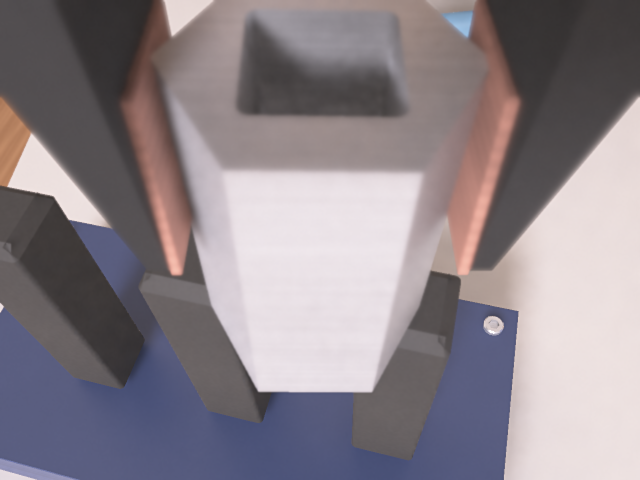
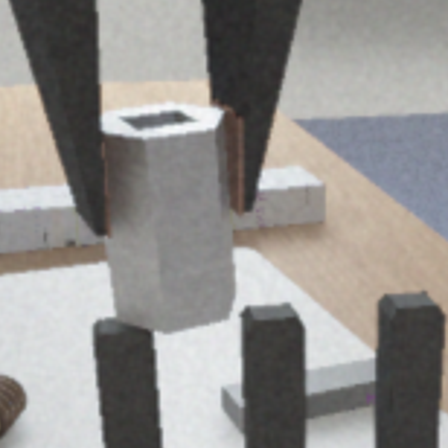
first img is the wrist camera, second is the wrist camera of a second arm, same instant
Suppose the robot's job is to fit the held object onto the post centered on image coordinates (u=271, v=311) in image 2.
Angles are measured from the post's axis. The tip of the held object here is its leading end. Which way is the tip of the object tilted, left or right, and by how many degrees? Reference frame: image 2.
Right, 2 degrees

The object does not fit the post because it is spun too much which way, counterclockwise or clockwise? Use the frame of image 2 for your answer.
counterclockwise

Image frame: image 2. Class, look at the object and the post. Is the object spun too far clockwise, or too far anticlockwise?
anticlockwise

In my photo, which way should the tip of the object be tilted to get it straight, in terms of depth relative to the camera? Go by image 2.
Toward the camera

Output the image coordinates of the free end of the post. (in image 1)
[191, 254]

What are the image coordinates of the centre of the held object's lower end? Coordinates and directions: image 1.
[315, 306]

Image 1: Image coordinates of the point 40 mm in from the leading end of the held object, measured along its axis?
[322, 64]

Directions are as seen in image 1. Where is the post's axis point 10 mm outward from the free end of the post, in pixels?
[175, 213]

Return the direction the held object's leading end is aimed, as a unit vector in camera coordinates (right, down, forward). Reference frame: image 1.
[-0.02, 0.58, 0.82]

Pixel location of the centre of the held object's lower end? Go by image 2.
[178, 307]

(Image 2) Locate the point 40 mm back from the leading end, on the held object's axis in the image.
[158, 122]

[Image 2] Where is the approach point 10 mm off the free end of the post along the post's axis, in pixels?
[270, 267]

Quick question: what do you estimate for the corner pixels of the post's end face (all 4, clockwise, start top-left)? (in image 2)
[243, 304], [290, 300], [300, 318], [252, 322]

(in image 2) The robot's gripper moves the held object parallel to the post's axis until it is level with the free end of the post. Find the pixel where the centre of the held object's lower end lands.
[178, 311]

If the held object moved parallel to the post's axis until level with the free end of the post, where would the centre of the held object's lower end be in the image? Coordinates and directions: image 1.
[315, 309]

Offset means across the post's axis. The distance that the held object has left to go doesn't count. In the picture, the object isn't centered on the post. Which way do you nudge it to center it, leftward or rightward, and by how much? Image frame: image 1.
Leftward, 15 mm

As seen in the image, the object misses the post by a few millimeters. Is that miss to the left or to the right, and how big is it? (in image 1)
To the right, 15 mm

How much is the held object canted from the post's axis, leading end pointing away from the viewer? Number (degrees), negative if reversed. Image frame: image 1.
-1

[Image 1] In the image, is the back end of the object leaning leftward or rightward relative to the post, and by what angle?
Rightward, 3°
